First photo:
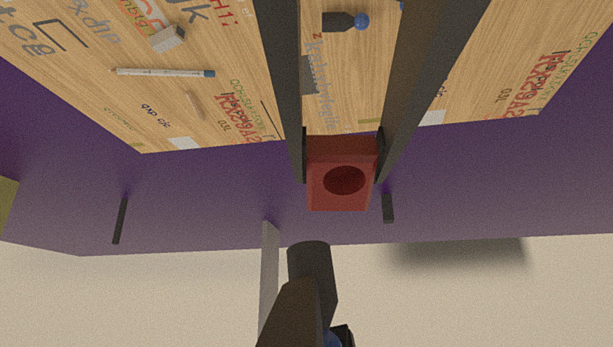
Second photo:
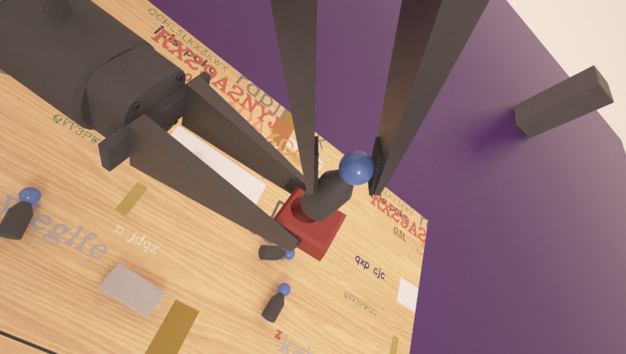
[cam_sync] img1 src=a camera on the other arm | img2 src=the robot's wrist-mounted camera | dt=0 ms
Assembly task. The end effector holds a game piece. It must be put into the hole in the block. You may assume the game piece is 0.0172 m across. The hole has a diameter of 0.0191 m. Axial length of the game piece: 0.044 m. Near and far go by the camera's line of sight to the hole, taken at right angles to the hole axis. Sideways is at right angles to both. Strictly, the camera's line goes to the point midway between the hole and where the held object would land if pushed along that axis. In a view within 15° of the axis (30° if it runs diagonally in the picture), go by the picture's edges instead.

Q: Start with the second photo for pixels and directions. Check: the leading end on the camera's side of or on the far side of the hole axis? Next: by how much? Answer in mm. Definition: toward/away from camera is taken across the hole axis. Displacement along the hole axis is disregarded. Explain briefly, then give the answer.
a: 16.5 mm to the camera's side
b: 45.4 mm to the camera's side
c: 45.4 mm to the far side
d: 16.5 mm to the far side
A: The second photo: leading end at (315, 206), hole at (305, 209)
The first photo: leading end at (308, 248), hole at (344, 181)
Let g be the gap along the axis, d the offset away from the second photo's camera, and s the offset to the right in the second photo
s ≈ 3.8 mm
In the second photo it looks 3.3 mm out along the axis: 0.56 g + 0.83 d - 0.01 s = 3.3
In the first photo it looks 24.5 mm out along the axis: 0.73 g + 0.02 d + 0.69 s = 24.5
Solving: g = 30.4 mm, d = -16.5 mm
So: a
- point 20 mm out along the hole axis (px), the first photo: (348, 217)
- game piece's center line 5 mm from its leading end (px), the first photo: (309, 260)
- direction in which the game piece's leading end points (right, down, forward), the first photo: [-0.11, -0.84, 0.52]
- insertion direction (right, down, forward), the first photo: [0.00, -0.71, 0.71]
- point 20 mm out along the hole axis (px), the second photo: (314, 191)
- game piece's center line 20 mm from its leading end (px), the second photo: (335, 186)
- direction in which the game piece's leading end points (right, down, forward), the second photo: [-0.49, 0.52, 0.70]
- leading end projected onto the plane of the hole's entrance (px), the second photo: (301, 233)
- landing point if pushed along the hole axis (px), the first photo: (308, 189)
